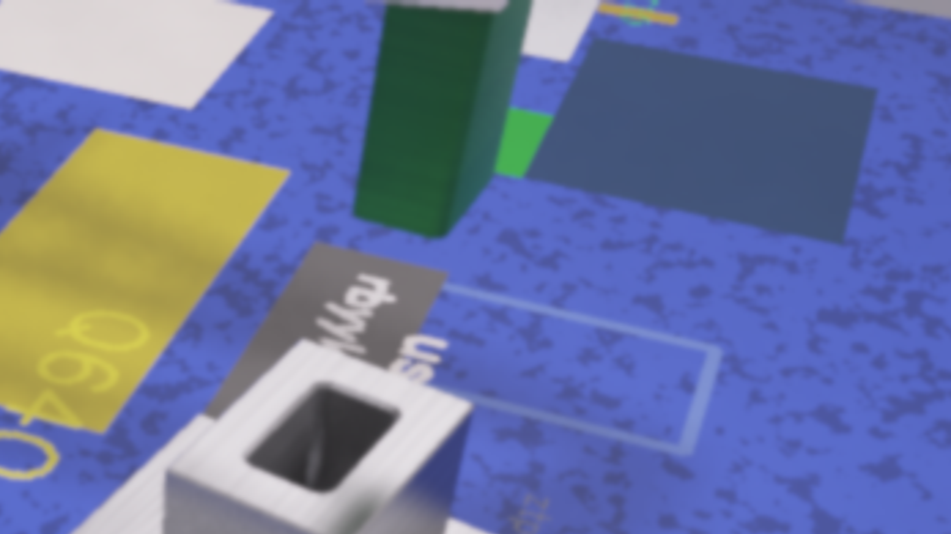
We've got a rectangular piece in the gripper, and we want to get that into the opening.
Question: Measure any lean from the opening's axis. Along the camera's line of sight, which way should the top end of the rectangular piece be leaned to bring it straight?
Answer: Toward the camera

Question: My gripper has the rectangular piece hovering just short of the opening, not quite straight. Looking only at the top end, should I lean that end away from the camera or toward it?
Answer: Toward the camera.

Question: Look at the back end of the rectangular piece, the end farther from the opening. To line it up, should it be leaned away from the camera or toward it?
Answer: Toward it

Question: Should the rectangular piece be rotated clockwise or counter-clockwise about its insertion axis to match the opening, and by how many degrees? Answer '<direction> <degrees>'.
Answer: clockwise 7

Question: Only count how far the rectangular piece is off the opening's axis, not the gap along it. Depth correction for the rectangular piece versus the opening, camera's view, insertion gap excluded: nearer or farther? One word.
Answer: nearer

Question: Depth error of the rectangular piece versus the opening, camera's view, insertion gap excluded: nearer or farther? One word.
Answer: farther

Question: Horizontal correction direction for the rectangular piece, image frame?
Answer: left

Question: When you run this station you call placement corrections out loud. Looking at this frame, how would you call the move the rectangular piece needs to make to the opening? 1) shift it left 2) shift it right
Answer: 1

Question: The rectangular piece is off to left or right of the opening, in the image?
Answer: Right
